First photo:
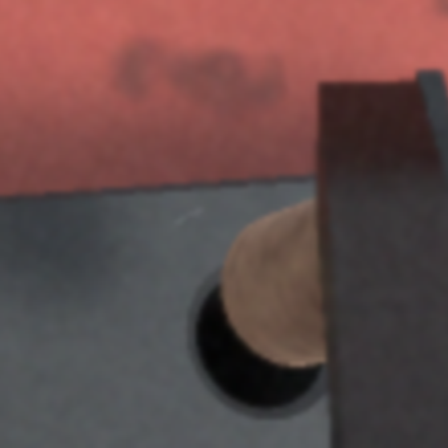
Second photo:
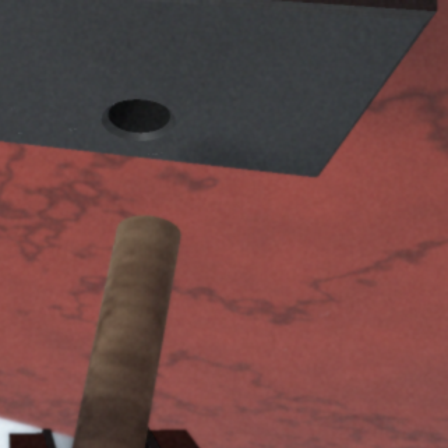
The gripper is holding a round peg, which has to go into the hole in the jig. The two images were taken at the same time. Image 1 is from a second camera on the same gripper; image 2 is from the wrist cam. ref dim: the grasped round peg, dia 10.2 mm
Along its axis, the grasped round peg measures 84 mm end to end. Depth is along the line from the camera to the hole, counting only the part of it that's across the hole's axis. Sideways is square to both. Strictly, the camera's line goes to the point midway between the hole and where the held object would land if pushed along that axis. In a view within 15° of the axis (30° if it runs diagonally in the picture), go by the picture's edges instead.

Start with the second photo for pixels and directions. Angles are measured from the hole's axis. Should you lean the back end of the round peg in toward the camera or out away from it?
away

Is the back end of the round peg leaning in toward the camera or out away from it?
toward

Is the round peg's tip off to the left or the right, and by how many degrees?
The right, 2°

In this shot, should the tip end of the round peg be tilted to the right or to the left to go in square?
It should be tilted to the left.

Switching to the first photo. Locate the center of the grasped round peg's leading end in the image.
(293, 288)

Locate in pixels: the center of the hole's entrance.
(264, 336)

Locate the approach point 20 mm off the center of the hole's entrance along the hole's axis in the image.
(352, 285)

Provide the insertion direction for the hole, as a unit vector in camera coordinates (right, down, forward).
[-0.18, 0.39, 0.90]

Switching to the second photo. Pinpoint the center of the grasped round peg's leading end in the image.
(148, 232)

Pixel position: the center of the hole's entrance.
(137, 120)

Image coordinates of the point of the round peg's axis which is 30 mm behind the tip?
(116, 400)

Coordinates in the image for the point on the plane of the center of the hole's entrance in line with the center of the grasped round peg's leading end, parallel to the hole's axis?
(165, 123)

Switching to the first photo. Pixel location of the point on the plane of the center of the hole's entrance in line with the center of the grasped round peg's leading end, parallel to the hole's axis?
(207, 341)

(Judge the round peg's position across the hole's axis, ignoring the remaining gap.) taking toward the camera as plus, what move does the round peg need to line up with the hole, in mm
-4.2 mm

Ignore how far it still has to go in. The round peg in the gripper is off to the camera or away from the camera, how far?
To the camera, 4.2 mm.
